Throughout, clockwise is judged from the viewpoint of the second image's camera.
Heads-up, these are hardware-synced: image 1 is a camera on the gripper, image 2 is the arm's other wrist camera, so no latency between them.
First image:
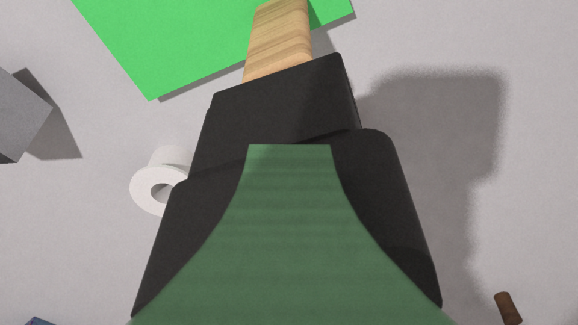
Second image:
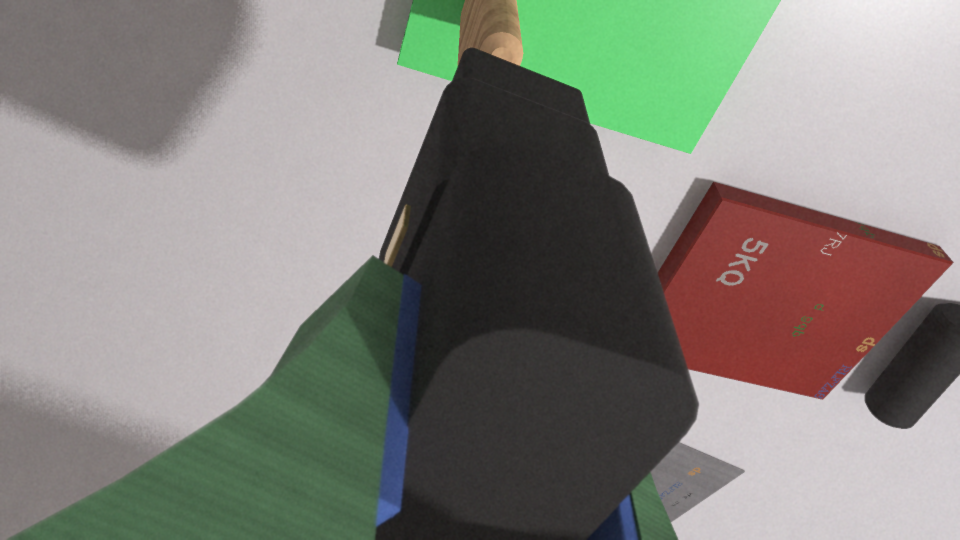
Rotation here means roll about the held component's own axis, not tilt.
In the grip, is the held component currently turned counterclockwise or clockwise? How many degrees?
20° counterclockwise
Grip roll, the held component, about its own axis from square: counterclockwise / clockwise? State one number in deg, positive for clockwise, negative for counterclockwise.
-20
